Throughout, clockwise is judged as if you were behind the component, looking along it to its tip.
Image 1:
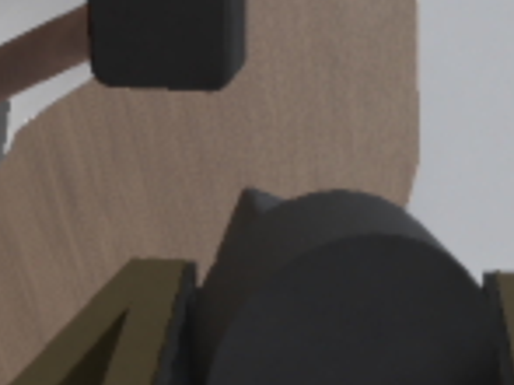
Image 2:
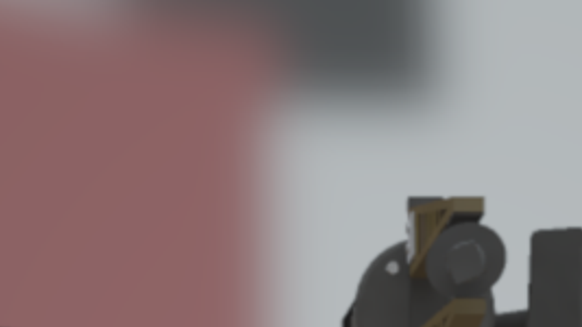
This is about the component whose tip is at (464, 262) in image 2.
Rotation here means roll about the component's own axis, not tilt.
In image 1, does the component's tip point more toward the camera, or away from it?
Away
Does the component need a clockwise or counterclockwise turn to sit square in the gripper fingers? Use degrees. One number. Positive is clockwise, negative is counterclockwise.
-21
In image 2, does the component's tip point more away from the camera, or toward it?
Toward
